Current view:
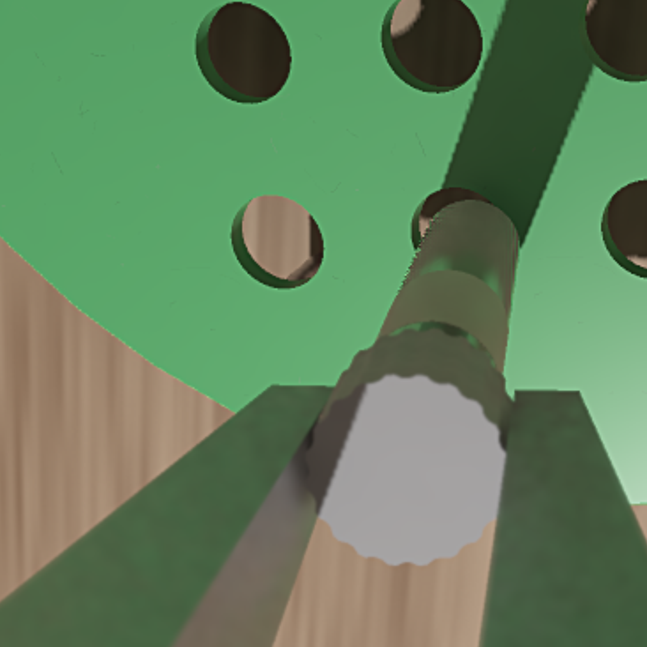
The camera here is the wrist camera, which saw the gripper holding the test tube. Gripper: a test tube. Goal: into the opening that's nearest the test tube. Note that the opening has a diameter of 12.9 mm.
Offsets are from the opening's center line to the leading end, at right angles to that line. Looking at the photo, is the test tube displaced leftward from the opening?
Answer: No
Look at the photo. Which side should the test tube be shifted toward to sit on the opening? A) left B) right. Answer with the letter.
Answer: A
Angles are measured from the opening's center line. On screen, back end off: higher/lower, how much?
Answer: Higher, 7.2°
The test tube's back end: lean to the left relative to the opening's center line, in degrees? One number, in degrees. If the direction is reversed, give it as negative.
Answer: -13.8
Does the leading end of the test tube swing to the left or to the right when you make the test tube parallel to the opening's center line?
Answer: Right
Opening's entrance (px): (459, 236)
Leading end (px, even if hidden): (471, 246)
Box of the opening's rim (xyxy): [410, 187, 508, 284]
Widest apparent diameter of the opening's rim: 102 px
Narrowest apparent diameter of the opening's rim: 91 px
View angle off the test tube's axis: 12.7°
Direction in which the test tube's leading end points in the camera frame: [-0.03, -0.22, 0.98]
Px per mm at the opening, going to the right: 7.6
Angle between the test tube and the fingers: 0.0°
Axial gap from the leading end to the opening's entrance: 0.29 cm
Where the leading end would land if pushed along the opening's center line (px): (478, 238)
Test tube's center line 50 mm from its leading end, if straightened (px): (314, 417)
